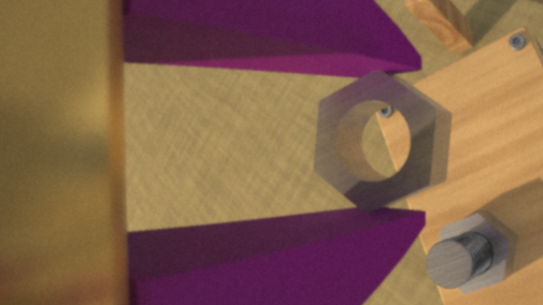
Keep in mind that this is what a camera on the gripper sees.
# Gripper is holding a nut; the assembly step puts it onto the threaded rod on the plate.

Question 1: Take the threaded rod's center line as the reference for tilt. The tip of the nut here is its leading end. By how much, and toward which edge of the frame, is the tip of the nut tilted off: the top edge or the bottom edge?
4.7° toward the top edge

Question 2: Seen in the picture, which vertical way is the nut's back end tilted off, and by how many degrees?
Down, 4.7°

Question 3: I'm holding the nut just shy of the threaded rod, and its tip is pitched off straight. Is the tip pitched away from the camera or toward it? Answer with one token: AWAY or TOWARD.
AWAY

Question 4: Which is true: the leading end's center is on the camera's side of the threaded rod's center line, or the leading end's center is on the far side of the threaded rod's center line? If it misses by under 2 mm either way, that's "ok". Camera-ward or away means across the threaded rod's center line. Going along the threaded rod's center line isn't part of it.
Camera's side

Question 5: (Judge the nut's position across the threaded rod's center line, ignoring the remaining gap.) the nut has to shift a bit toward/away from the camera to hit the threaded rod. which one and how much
away, 9.1 mm

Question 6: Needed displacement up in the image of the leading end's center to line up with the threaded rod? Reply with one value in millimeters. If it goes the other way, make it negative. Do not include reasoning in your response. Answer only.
-33.8

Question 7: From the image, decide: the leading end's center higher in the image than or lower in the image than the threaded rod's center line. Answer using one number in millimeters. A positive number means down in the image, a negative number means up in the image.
-33.8

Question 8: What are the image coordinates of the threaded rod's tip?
(447, 264)

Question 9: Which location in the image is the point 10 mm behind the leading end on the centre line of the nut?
(378, 141)

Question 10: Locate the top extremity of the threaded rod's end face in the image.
(444, 241)

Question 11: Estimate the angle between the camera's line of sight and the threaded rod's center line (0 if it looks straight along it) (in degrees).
23.1

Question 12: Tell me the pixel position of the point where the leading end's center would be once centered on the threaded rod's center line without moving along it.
(381, 292)

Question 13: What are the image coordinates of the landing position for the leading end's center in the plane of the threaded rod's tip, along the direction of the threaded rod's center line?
(458, 151)

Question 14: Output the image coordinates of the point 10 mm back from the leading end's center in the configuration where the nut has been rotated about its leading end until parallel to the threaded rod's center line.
(372, 138)
